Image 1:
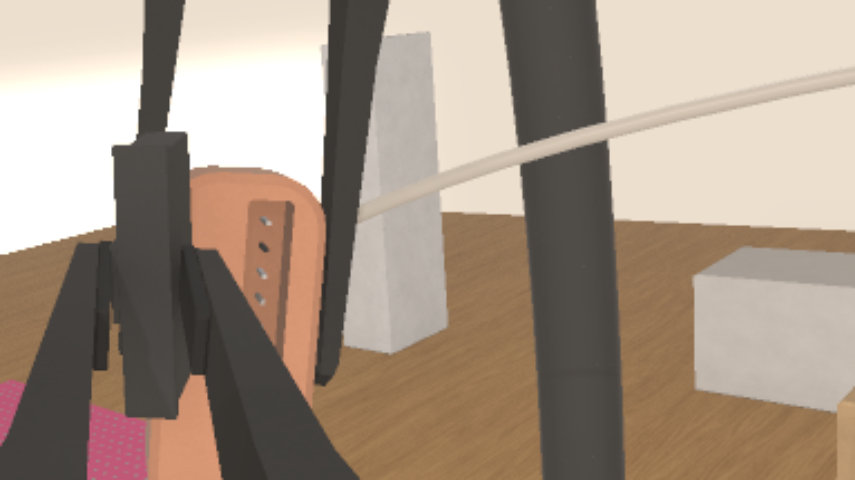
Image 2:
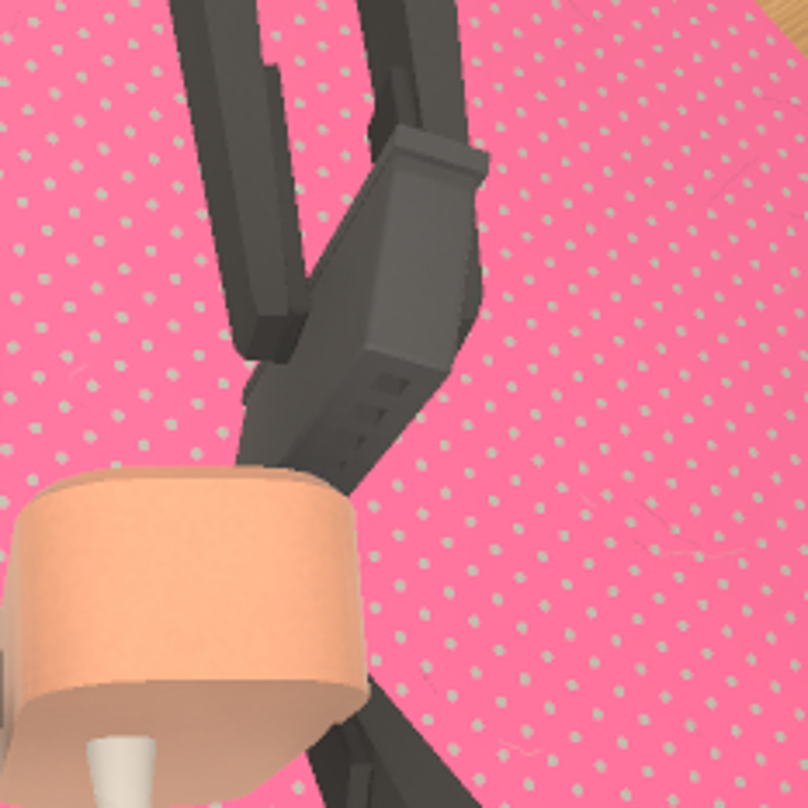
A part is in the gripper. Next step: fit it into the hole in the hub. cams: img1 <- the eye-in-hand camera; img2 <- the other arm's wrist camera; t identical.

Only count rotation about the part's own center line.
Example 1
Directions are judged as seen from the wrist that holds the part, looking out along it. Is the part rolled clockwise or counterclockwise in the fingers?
Counterclockwise
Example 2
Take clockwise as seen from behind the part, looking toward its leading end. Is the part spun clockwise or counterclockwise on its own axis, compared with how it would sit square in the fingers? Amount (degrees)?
Counterclockwise, 6 degrees
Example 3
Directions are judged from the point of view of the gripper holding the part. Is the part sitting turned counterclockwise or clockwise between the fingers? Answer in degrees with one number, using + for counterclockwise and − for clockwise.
6
